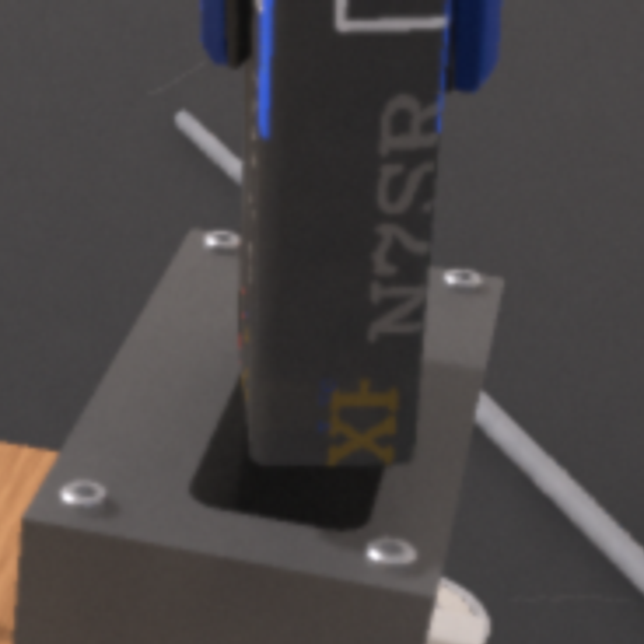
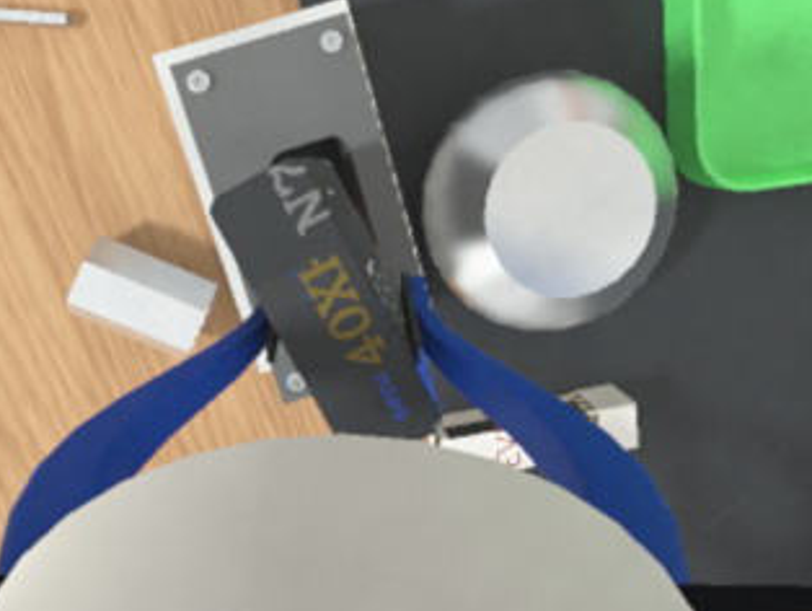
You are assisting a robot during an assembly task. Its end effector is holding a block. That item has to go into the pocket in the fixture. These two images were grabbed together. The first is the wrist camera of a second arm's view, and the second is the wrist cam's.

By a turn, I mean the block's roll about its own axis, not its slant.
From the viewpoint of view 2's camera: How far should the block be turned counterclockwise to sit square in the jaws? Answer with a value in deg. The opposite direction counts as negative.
-29
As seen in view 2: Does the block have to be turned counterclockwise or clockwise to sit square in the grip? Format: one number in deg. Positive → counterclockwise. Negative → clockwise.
-29
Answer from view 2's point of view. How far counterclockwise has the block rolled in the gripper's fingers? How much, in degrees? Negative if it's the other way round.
+29
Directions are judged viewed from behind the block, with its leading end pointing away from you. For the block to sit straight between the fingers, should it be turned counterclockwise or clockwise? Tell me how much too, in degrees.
Clockwise, 29°
